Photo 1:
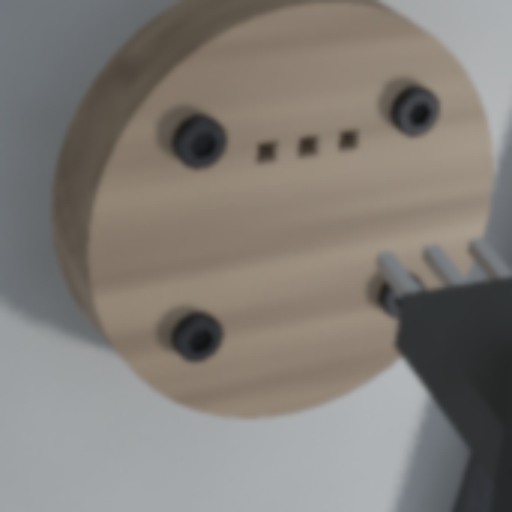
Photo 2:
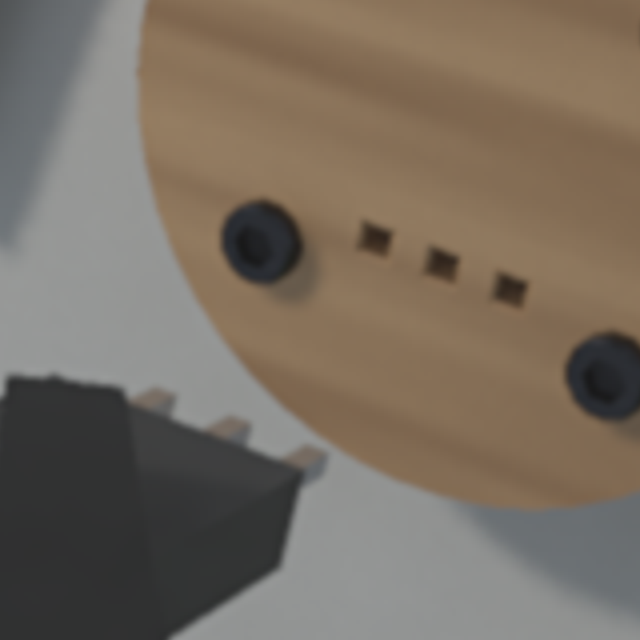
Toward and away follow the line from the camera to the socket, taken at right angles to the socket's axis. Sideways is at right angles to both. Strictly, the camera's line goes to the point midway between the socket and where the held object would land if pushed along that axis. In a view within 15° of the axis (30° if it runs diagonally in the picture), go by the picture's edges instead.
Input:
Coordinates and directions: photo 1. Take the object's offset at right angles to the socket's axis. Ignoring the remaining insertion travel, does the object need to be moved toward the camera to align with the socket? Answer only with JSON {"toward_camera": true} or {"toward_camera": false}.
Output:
{"toward_camera": false}
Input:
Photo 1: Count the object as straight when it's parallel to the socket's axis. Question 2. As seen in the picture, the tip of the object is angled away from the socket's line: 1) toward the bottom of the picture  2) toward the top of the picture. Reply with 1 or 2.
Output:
2
